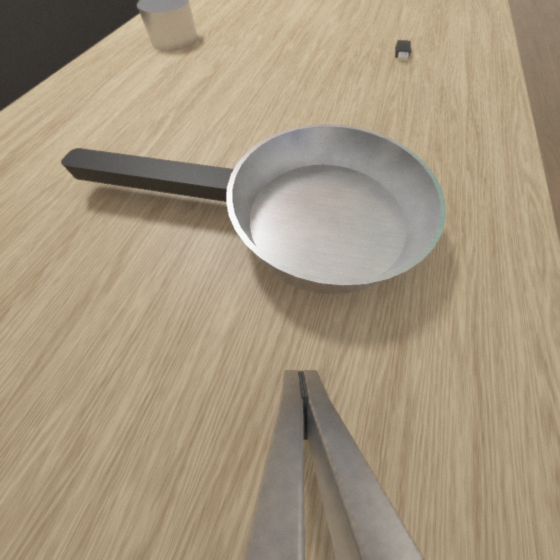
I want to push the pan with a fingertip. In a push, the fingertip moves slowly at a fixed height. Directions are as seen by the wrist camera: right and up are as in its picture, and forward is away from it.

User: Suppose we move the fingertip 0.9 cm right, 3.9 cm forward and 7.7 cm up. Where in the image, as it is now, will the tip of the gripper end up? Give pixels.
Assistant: [308, 259]

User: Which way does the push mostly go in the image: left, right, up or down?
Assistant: up

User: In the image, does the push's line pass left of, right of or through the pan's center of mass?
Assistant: Through it

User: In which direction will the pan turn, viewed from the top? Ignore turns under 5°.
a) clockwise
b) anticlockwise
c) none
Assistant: c
